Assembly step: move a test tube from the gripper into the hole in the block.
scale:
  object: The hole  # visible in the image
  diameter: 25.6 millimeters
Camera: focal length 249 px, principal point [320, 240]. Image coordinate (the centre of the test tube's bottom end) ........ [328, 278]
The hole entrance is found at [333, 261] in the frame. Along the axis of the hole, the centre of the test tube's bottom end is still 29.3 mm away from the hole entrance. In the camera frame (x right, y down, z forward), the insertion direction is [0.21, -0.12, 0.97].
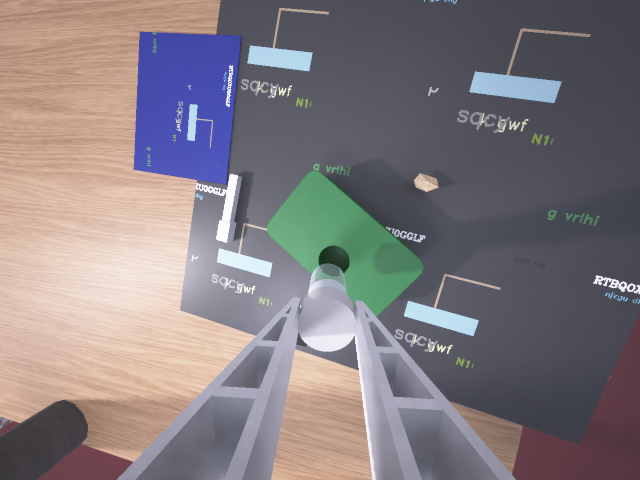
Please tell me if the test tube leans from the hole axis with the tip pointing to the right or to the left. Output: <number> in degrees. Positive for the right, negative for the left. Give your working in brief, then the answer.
Tip at [328, 278]
50 mm back along its center line: [327, 317]
If it were straight, that would be at [310, 305]
The difference has a component of 16.0 px to the right
At about 1.96 px/mm, that's 16.0 / 1.96 = 8.2 mm
Its back end leans asin(8.2 / 50) = 9° that way, so its tip points to the left
=> -9
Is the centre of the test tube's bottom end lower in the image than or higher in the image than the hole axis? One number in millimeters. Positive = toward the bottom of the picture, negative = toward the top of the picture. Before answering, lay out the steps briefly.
Tip at [328, 278], hole at [333, 261]
Gap along the axis ≈ 29.3 mm
Pushed straight in, it lands at [334, 269]
Its miss has a component of 7.9 px toward the bottom of the picture
Scale that way ≈ 1.21 px/mm
Offset = 7.9 / 1.21 = 6.5 mm
=> 6.5
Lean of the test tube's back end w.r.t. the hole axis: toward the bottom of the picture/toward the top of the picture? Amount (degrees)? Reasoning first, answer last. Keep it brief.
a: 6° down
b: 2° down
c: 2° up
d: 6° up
Tip at [328, 278]
50 mm back along its center line: [327, 317]
If it were straight, that would be at [310, 305]
The difference has a component of 10.6 px toward the bottom of the picture
At about 1.91 px/mm, that's 10.6 / 1.91 = 5.5 mm
Its back end leans asin(5.5 / 50) = 6° that way, so its tip points toward the top of the picture
=> a
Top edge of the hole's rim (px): [333, 245]
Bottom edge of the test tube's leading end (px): [327, 292]
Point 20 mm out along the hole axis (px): [329, 266]
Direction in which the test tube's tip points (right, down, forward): [0.04, -0.23, 0.97]
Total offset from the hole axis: 6.5 mm
